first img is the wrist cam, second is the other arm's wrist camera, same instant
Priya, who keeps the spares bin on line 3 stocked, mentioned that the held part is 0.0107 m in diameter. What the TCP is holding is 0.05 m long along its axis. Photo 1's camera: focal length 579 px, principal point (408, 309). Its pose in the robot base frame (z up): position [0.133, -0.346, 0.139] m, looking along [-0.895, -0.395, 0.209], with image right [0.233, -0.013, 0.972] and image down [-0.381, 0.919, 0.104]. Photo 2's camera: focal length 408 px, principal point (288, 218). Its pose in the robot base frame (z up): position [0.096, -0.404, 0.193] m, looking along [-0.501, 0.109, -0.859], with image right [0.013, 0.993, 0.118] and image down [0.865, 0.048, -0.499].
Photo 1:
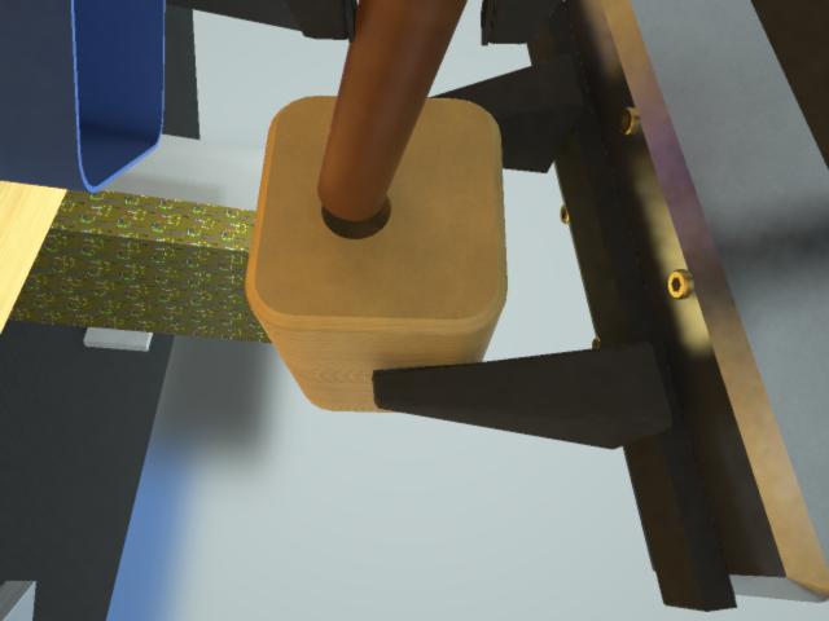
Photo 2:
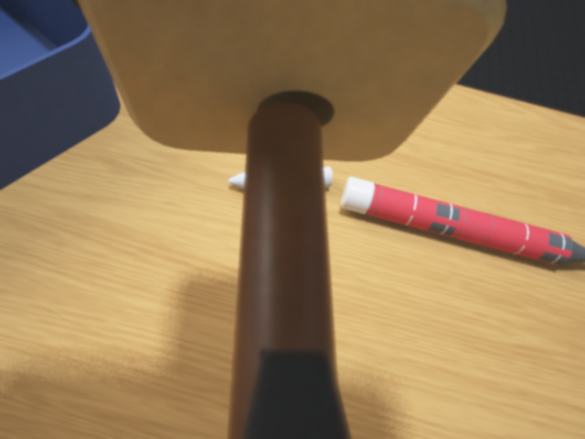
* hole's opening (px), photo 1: (356, 209)
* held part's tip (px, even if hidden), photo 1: (349, 197)
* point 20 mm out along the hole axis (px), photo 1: (344, 124)
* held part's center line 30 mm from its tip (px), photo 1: (395, 51)
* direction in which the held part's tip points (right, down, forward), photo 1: [-0.27, 0.39, 0.88]
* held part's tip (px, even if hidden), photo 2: (284, 123)
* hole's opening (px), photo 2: (295, 113)
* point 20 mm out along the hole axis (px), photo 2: (294, 247)
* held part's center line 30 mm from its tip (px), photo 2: (284, 323)
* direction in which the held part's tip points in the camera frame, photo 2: [0.00, -0.85, 0.53]
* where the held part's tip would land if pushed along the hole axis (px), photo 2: (284, 116)
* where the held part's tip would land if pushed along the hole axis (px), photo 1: (349, 201)
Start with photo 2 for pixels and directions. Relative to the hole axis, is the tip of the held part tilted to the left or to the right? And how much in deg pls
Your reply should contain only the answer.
left, 1 degree
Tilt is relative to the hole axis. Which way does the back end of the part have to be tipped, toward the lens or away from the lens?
Away from the lens
